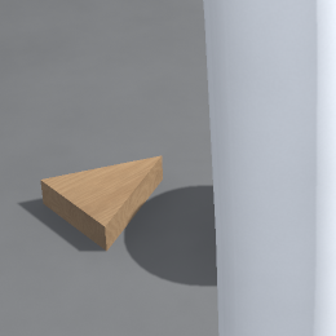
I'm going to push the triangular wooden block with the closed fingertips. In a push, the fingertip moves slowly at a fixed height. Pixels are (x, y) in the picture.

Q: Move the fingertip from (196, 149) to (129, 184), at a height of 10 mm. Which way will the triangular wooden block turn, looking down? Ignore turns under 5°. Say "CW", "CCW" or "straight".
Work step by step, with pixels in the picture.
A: In the picture, it goes mostly left.
The center of mass is at (103, 198).
The push's line passes through the center of mass.
Pushing left, through the center of mass, slides it with almost no turn.
Answer: straight
